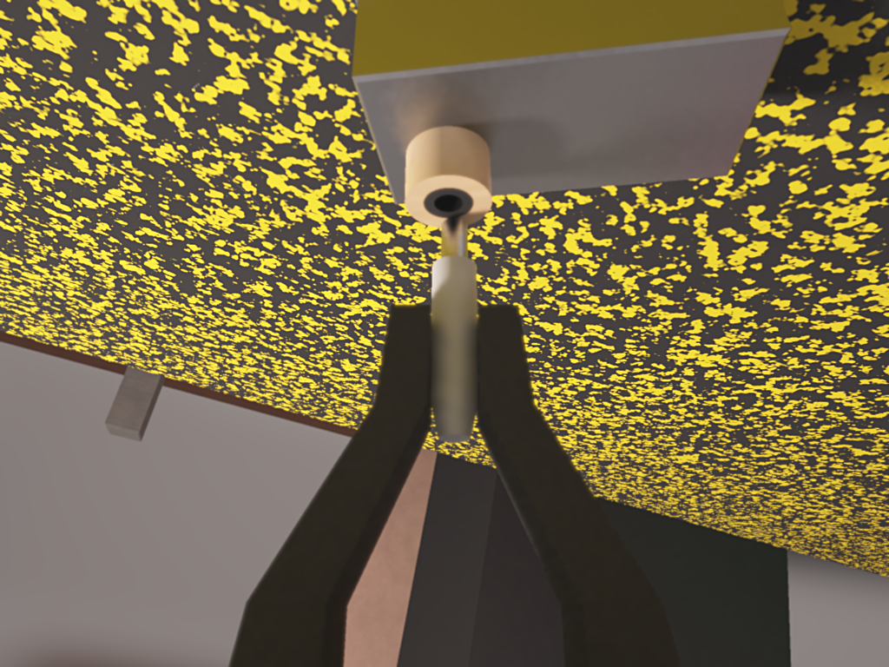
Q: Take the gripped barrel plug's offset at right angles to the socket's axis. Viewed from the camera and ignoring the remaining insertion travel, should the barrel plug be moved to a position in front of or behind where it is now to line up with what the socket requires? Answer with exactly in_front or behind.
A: in_front
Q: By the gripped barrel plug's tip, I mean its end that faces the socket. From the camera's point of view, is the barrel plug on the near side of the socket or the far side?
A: The far side.
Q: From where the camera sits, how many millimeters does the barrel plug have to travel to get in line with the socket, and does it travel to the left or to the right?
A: 1.2 mm, to the left
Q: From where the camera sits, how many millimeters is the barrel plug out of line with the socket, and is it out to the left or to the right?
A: 1.2 mm, to the right
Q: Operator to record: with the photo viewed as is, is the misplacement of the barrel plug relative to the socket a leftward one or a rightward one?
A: Rightward
